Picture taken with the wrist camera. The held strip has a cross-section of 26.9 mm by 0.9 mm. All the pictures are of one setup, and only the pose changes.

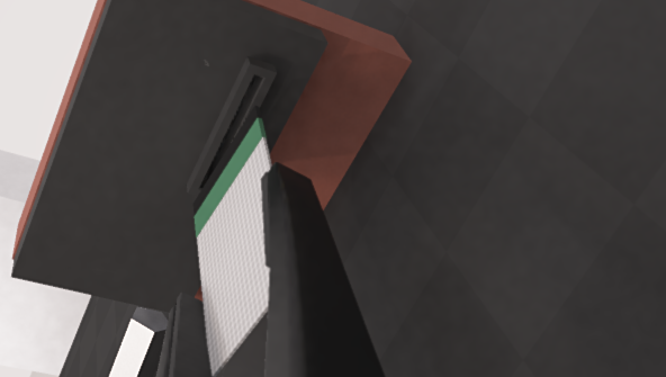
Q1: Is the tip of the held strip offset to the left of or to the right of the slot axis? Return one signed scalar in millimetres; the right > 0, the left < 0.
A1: -2
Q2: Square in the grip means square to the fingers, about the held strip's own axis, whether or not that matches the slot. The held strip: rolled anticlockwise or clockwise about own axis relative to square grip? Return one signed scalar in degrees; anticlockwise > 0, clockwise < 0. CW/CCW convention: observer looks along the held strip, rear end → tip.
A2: +3
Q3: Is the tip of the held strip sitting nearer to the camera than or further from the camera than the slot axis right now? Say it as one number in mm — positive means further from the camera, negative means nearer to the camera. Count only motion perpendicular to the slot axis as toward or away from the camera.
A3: +3
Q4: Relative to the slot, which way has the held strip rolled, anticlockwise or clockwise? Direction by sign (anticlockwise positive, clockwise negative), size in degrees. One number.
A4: -3
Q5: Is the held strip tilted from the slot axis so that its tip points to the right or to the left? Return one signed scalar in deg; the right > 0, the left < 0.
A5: +2
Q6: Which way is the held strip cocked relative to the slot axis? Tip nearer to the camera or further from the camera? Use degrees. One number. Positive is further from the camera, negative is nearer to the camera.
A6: -5
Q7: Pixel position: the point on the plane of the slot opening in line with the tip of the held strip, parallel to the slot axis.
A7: [223, 149]

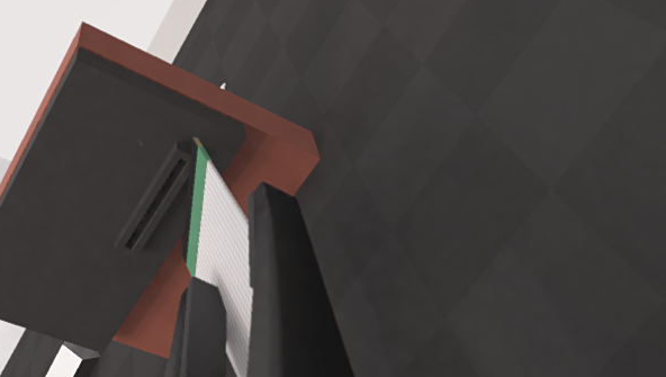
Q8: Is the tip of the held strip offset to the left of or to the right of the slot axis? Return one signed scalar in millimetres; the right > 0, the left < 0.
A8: +7
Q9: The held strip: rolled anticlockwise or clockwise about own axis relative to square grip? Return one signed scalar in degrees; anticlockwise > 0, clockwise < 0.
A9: +22
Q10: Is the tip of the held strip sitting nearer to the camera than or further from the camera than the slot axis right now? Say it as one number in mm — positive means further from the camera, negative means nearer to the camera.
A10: -14
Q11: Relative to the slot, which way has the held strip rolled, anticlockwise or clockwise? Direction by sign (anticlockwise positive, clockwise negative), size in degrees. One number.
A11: +23
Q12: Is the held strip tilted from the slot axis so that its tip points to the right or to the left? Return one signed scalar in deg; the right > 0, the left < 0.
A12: -12
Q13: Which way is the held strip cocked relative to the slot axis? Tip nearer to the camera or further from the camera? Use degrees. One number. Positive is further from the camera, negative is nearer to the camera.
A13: +5
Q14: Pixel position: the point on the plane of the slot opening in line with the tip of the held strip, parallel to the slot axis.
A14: [186, 155]

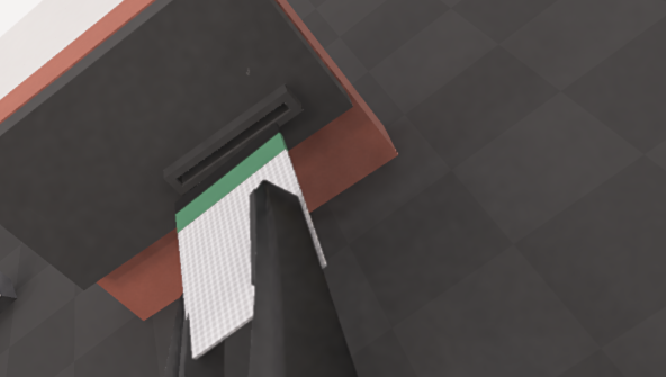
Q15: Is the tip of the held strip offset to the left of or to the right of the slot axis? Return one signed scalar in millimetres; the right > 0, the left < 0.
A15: -2
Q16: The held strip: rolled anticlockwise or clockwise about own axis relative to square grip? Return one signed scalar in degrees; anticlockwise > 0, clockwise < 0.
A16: -19
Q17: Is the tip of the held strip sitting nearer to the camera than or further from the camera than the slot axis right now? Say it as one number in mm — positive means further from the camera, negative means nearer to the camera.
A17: +1
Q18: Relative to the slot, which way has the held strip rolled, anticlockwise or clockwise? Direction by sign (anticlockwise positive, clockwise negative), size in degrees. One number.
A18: +3
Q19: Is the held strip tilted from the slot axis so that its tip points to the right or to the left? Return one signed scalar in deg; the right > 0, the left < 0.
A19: -1
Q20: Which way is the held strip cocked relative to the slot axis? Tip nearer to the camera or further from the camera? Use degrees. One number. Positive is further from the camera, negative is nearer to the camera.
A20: +1
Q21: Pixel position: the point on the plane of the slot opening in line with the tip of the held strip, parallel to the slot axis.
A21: [223, 151]

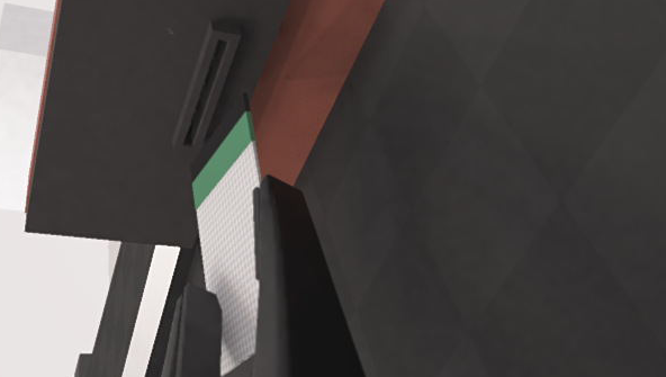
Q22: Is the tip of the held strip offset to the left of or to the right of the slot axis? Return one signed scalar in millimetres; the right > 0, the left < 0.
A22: +1
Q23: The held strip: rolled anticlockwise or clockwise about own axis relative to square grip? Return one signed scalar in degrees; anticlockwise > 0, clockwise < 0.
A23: +14
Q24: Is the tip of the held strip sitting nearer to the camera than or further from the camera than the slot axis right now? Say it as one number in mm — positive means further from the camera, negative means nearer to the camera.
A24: -2
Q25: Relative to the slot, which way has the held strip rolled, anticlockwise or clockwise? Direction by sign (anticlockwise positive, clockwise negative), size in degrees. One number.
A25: -4
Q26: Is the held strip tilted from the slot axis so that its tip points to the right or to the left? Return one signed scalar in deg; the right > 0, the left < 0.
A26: 0
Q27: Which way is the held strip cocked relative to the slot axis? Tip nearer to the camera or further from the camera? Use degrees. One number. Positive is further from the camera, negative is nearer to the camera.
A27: -16
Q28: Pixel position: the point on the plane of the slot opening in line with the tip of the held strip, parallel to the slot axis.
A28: [210, 90]

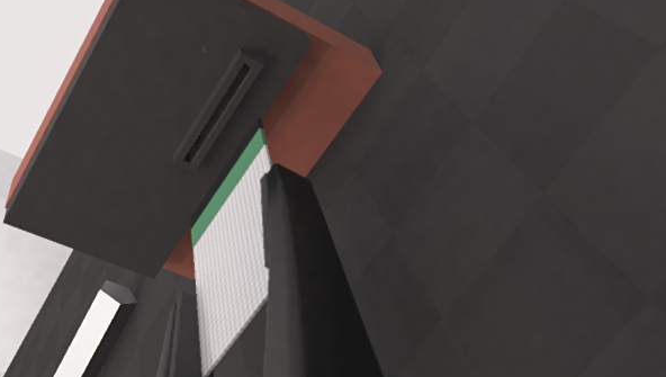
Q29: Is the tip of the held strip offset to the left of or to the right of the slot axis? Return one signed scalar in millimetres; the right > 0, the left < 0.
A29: 0
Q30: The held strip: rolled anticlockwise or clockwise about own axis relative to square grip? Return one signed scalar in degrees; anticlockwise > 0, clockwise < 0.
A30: 0
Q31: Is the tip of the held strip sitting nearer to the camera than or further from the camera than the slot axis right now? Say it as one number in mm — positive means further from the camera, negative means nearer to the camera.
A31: 0
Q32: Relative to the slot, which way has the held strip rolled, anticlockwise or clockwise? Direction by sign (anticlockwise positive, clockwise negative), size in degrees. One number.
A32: 0
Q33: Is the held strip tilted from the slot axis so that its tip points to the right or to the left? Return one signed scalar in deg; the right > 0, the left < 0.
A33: 0
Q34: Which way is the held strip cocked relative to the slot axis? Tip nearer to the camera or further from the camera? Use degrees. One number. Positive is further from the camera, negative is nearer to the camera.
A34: 0
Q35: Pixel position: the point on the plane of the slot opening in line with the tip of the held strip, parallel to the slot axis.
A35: [216, 116]

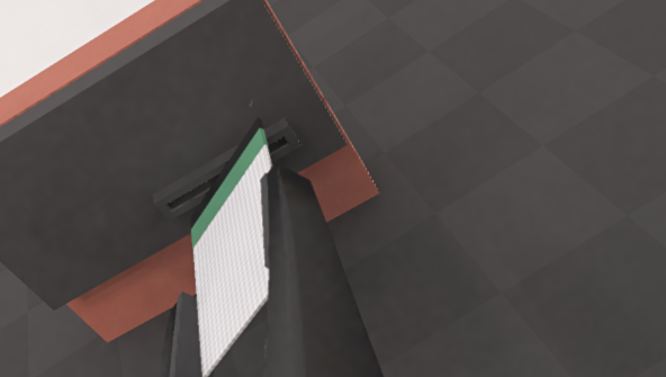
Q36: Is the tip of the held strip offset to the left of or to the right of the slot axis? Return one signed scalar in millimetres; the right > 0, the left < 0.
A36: 0
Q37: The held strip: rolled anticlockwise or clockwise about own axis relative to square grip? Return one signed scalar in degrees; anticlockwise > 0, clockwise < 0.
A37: 0
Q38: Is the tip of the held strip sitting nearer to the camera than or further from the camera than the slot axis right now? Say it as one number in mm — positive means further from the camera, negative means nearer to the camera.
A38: -2
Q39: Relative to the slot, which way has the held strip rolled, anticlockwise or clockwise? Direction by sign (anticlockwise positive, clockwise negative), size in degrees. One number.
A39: +29
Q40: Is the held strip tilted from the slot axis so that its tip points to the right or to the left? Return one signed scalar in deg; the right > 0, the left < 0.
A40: +4
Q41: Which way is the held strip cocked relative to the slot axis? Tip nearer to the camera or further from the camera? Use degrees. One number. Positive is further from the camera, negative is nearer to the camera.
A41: +2
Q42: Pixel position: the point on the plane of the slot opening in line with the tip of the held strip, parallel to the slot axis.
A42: [223, 167]

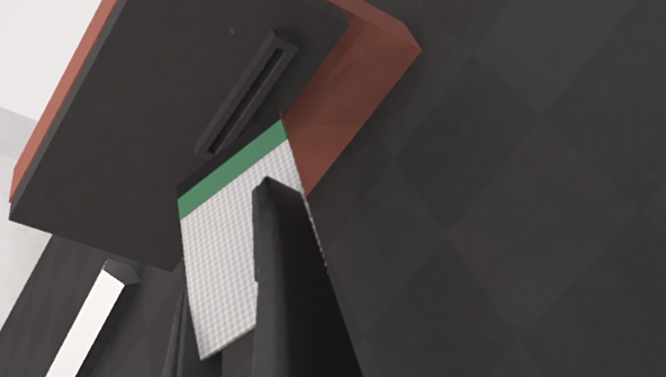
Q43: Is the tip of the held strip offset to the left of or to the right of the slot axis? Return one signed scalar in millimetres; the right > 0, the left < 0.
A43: -6
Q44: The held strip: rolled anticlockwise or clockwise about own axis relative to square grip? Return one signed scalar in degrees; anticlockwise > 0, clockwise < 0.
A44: -17
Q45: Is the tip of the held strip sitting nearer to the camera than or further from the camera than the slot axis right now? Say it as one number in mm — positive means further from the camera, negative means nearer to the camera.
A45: +3
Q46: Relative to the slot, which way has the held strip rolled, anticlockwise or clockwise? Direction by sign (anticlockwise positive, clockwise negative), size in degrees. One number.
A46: -17
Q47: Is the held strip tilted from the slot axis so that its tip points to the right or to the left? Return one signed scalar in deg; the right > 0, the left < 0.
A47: +1
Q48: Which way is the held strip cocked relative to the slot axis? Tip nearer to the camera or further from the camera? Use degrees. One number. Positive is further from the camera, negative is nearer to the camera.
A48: -2
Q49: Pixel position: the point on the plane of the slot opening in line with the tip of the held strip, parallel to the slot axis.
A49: [220, 121]

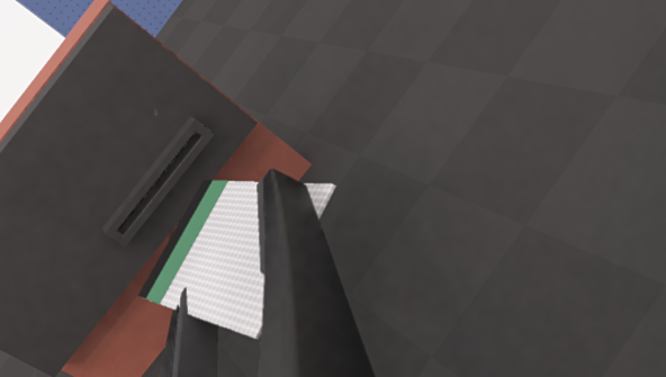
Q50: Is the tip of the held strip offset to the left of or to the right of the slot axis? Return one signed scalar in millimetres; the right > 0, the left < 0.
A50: -1
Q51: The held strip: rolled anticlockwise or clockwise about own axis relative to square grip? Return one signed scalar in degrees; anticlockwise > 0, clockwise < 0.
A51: -17
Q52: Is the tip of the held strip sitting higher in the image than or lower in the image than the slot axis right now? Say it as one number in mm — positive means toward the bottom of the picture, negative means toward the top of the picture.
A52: +6
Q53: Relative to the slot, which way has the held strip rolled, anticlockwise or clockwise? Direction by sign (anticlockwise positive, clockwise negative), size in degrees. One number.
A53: 0
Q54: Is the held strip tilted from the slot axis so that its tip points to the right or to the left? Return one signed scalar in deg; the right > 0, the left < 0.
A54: -14
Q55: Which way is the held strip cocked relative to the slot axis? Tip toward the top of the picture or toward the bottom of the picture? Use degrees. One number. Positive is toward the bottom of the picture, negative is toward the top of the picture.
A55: +16
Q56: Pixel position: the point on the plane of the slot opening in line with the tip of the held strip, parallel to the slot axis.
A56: [156, 209]
